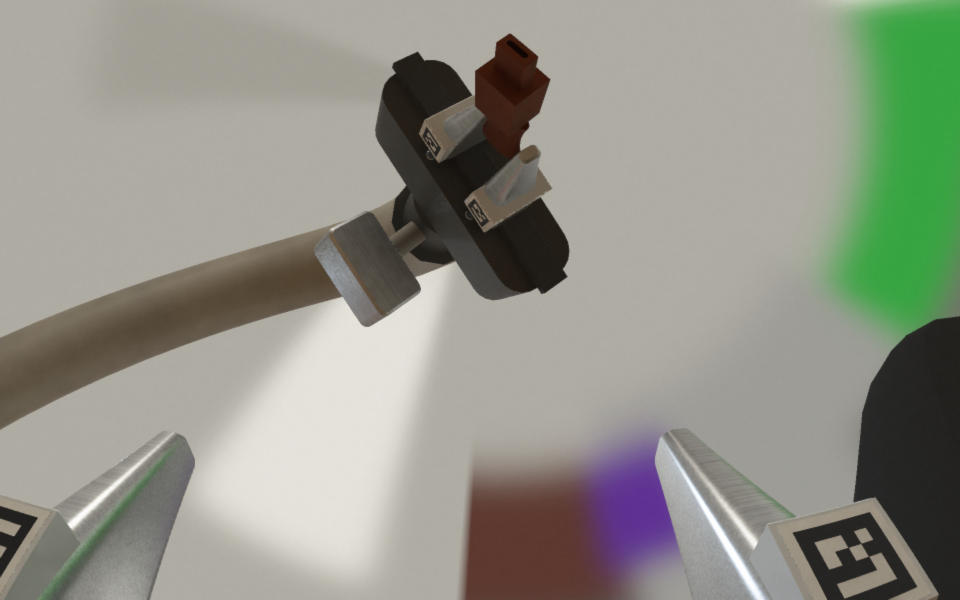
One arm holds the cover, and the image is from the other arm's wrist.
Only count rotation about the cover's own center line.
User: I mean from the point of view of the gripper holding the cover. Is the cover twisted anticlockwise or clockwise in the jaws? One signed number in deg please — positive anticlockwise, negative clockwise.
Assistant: -9

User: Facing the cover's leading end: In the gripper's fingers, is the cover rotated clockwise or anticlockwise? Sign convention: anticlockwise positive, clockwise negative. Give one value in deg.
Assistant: 9

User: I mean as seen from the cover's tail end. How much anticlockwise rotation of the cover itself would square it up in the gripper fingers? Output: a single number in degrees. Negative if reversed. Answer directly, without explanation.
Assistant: 9

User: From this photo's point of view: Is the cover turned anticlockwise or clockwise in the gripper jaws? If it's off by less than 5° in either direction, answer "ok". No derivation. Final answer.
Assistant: Anticlockwise

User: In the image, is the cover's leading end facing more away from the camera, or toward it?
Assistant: Toward
